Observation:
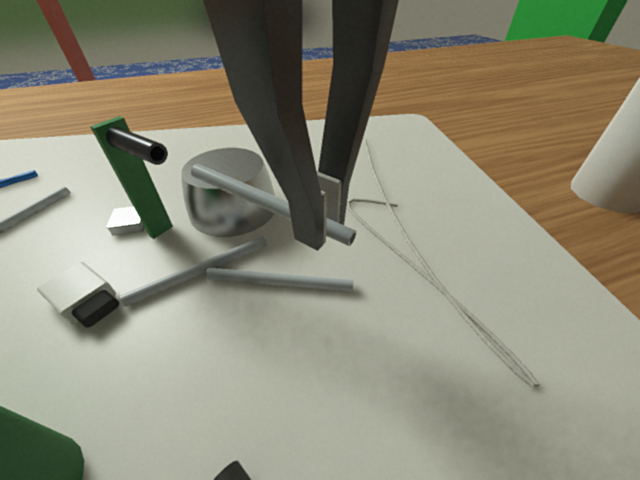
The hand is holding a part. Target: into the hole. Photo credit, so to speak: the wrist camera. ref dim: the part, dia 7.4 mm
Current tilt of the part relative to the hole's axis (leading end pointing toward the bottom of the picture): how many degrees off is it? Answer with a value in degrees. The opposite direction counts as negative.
-1
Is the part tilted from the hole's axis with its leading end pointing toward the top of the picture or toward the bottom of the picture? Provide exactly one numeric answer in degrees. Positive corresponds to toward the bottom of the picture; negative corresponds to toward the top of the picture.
-1
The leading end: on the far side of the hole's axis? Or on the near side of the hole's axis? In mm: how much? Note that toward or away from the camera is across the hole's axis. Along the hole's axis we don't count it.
far side, 7.7 mm
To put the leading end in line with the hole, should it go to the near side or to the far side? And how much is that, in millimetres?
near side, 7.7 mm
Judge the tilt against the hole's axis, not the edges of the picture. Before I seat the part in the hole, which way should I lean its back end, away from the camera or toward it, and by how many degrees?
Toward the camera, by 3 degrees.
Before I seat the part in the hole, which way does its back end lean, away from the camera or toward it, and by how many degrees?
Away from the camera, by 3 degrees.
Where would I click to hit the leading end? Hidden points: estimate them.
(196, 170)
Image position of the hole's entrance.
(157, 153)
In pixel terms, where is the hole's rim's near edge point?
(150, 151)
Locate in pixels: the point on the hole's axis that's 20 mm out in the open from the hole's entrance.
(182, 164)
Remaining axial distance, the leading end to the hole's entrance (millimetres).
21.8 mm
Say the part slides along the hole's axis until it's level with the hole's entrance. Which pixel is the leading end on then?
(169, 159)
